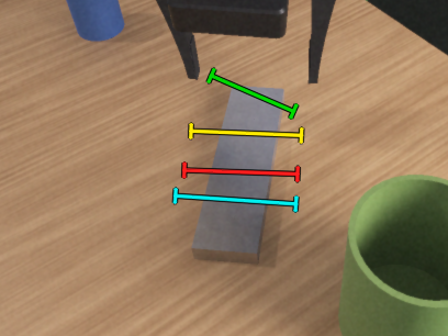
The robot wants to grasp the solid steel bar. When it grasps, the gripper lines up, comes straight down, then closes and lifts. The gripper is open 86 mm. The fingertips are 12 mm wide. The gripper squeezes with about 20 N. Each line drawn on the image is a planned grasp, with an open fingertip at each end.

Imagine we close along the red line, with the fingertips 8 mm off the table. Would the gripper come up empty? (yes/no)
no
